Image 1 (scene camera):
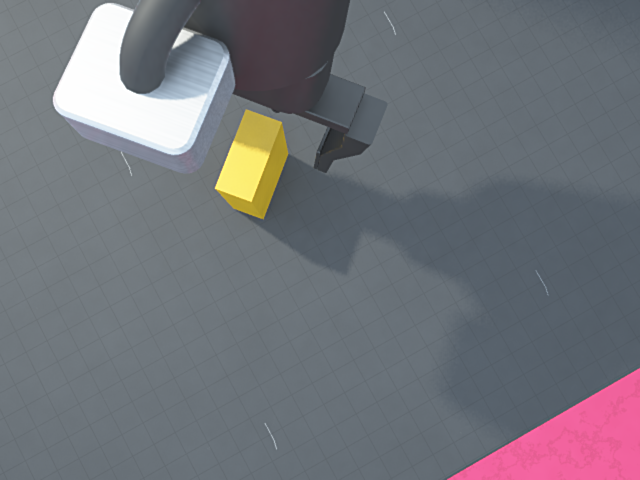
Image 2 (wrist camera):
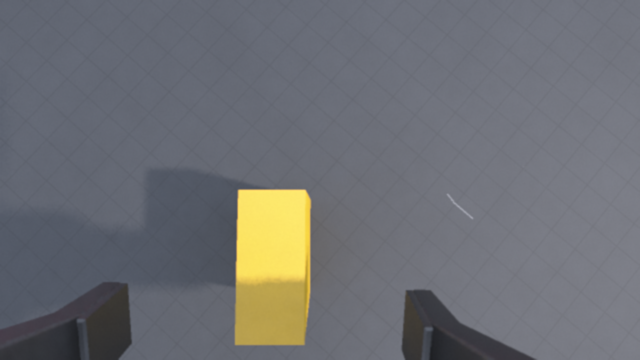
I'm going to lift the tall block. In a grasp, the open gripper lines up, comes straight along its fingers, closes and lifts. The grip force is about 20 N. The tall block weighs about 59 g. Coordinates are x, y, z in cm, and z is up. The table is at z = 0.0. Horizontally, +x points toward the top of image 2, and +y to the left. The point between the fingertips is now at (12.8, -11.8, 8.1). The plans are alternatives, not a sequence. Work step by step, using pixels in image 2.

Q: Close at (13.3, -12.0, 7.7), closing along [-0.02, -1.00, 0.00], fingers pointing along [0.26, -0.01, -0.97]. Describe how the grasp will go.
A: Open fingertips: (148, 288) and (407, 294)
Their height above the table: 7.7 cm
Way in: clear.
Between the pads: nothing. They close 0.4 cm short of it.
Answer: The fingers miss it, and close on air.

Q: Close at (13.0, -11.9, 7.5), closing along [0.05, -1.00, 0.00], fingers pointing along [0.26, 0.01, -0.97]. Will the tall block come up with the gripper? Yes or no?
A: Open fingertips: (144, 309) and (399, 296)
Their height above the table: 7.5 cm
Way in: clear.
Between the pads: nothing. They close 0.2 cm short of it.
Answer: No
